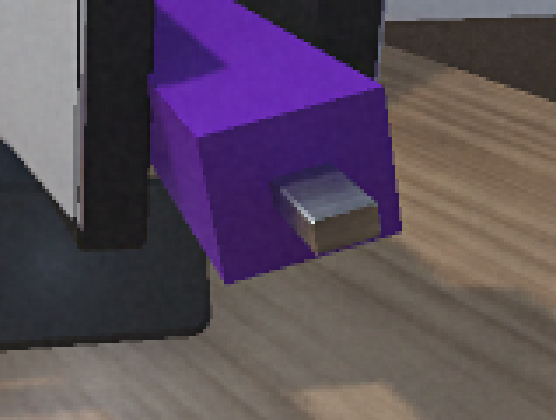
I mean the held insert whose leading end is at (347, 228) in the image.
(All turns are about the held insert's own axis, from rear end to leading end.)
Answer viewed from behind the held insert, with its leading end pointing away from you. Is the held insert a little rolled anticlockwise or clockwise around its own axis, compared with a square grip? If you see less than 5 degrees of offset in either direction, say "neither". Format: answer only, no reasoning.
clockwise

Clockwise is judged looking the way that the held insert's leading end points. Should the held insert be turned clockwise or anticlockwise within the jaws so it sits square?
anticlockwise
